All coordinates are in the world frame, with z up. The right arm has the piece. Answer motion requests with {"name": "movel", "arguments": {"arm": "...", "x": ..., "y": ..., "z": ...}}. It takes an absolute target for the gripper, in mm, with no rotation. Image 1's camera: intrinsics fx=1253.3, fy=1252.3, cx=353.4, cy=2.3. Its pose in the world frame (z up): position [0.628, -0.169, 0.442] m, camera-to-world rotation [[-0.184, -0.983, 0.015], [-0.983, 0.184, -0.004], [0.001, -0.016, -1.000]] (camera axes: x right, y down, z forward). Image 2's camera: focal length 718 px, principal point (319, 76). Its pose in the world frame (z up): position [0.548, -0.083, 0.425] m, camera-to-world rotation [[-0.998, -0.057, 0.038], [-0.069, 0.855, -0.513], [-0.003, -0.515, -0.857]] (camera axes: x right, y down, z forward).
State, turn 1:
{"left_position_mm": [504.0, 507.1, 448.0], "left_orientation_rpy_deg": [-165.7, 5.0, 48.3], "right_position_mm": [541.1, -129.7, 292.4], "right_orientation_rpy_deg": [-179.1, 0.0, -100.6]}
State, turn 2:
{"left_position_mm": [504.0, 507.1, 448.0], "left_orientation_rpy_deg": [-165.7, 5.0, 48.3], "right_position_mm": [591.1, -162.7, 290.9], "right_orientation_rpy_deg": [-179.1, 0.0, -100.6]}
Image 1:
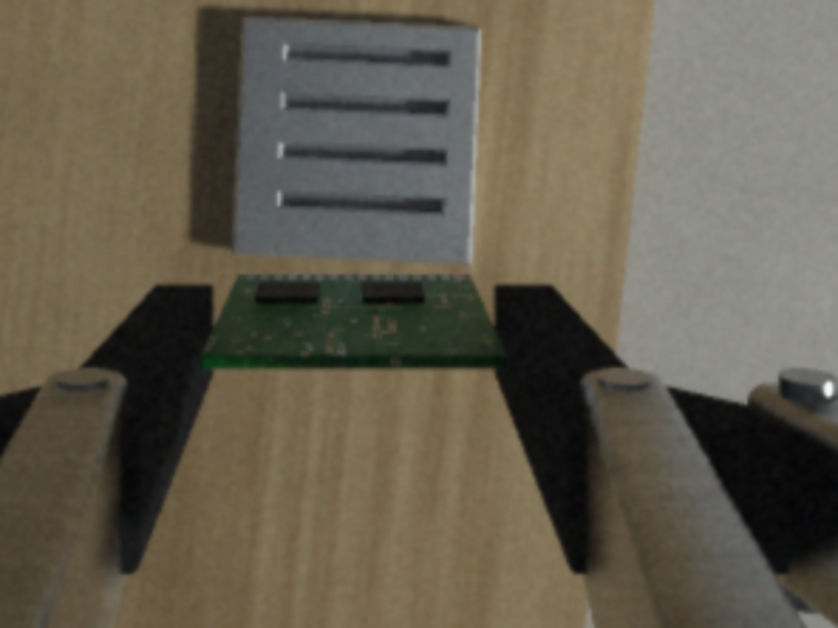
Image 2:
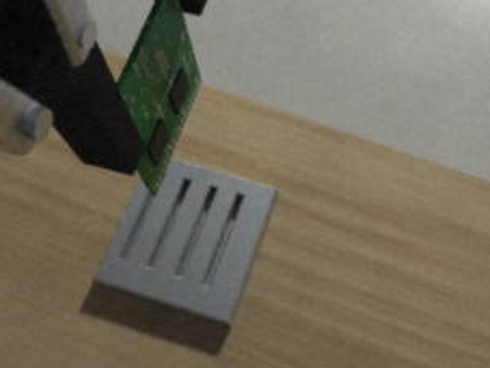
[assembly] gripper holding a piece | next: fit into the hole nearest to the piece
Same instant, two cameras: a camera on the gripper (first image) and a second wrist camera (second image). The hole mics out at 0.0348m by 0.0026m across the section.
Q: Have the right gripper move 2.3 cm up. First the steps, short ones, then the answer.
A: Now at [591.1, -162.7, 290.9]
Move by [0.0, 0.0, 23.0]
x: 591.1 + 0.0 = 591.1
y: -162.7 + 0.0 = -162.7
z: 290.9 + 23.0 = 313.9
Answer: {"name": "movel", "arguments": {"arm": "right", "x": 591.1, "y": -162.7, "z": 313.9}}
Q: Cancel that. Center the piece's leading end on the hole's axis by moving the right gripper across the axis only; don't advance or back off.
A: {"name": "movel", "arguments": {"arm": "right", "x": 589.6, "y": -164.0, "z": 290.9}}
